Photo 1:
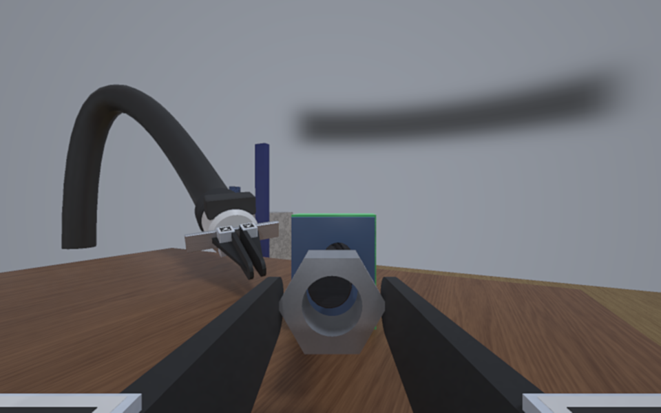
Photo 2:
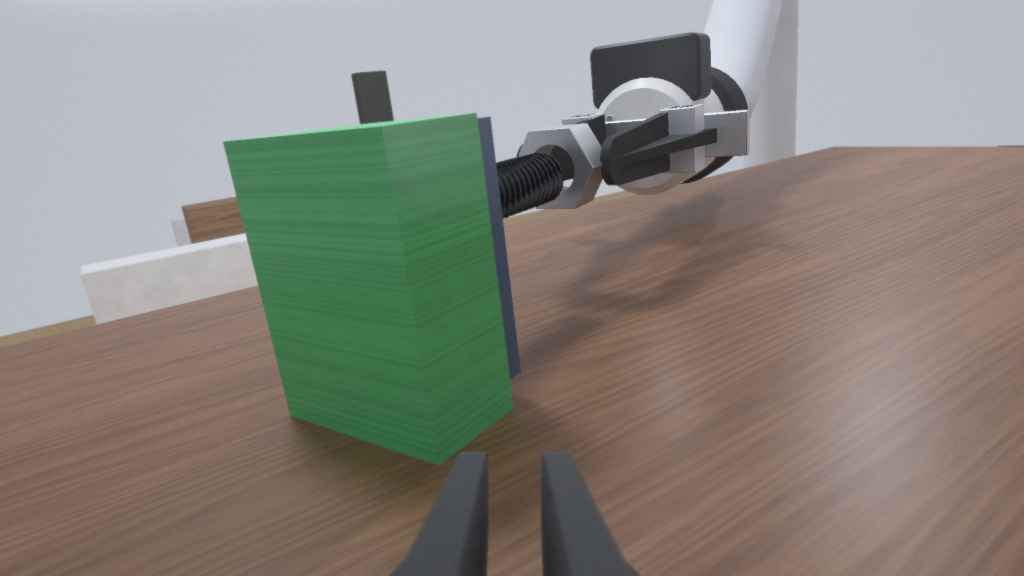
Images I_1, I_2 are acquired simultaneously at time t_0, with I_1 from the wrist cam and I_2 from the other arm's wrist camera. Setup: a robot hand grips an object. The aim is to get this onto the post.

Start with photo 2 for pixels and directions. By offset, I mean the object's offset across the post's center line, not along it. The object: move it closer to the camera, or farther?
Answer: Closer
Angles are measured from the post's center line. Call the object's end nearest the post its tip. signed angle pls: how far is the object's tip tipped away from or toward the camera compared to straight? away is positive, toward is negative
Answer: -4°
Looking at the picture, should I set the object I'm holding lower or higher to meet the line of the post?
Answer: lower
